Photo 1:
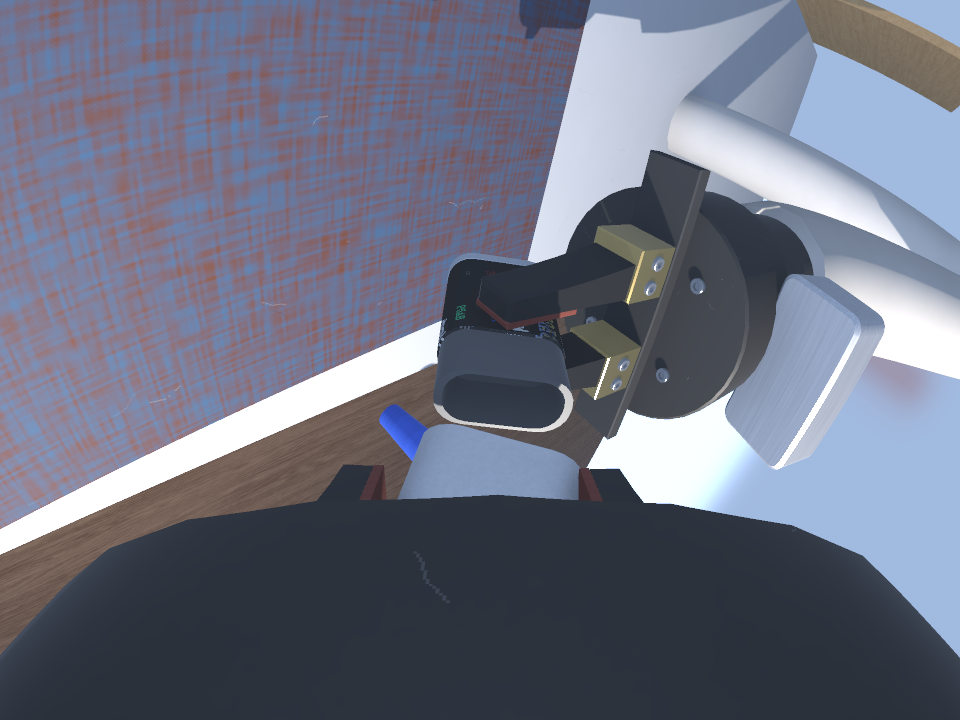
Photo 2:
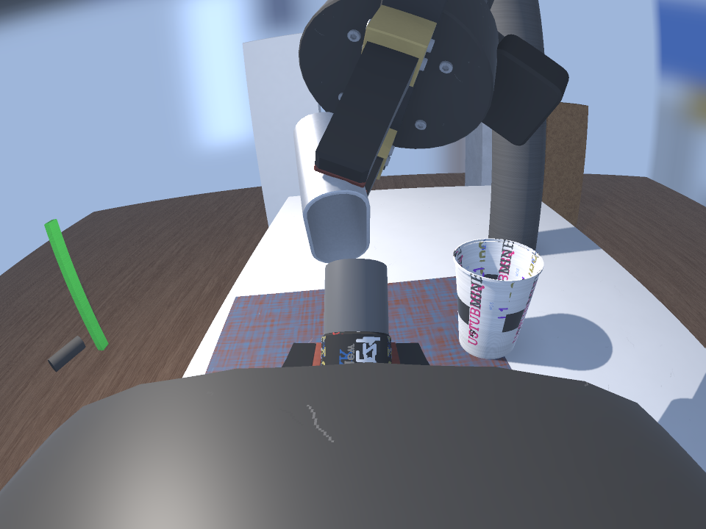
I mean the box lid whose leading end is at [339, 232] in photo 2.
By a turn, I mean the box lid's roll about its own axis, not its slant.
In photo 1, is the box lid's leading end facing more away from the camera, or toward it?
Away
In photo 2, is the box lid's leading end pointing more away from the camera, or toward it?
Toward
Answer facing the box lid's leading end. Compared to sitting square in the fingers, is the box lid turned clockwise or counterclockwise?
Counterclockwise
